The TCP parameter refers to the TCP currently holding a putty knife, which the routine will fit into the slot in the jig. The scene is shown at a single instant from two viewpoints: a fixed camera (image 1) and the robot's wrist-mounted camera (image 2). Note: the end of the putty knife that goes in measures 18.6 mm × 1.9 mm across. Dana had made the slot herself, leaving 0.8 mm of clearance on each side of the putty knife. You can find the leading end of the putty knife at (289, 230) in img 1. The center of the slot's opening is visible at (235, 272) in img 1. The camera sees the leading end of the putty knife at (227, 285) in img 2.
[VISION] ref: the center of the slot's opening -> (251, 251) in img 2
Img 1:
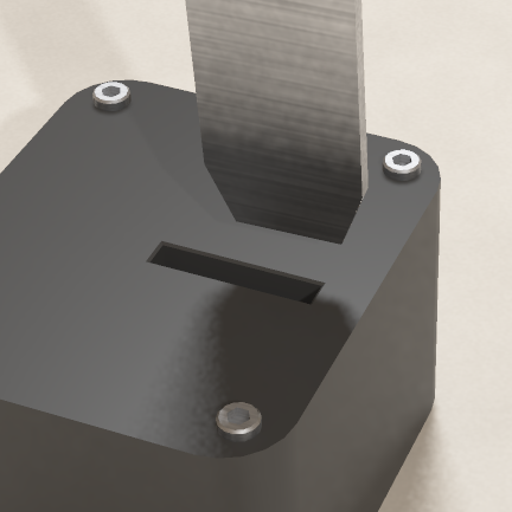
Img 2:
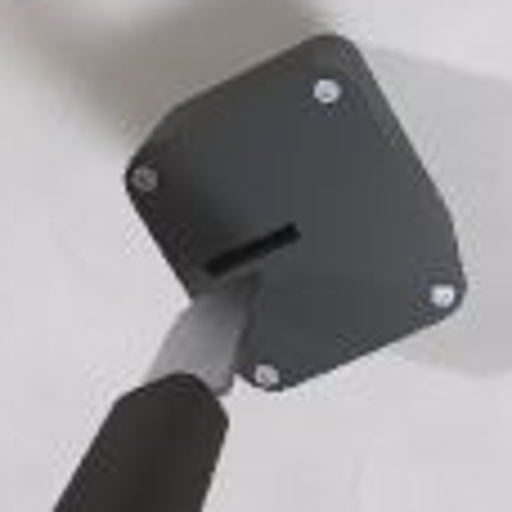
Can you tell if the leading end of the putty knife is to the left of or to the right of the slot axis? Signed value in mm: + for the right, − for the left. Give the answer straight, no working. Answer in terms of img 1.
6.5

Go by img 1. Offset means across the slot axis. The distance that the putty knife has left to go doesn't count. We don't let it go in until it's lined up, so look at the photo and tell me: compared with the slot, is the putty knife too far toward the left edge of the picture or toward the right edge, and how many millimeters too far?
Toward the right edge, 6.5 mm

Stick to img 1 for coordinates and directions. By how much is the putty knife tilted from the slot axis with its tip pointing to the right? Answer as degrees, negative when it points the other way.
1

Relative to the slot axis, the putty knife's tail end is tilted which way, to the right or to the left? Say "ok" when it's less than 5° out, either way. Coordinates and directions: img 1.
ok

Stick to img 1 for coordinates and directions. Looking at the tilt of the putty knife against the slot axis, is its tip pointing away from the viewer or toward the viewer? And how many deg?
Away, 2°

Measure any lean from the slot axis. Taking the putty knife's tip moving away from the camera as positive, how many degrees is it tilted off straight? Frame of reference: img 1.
2°
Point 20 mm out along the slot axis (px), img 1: (224, 130)
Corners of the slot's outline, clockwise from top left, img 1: (162, 243), (321, 283), (310, 302), (149, 260)
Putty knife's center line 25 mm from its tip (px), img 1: (275, 48)
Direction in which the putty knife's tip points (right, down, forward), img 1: [0.00, 0.70, 0.71]
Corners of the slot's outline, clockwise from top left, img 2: (202, 264), (292, 223), (300, 237), (211, 278)
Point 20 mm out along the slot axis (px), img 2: (239, 290)
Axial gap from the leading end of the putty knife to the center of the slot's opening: 6.0 mm
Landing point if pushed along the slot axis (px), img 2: (231, 274)
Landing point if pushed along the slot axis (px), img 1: (291, 270)

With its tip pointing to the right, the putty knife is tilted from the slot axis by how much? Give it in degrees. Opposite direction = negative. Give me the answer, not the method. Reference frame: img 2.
2

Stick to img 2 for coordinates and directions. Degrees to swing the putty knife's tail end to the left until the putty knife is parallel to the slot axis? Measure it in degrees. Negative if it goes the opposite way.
-2
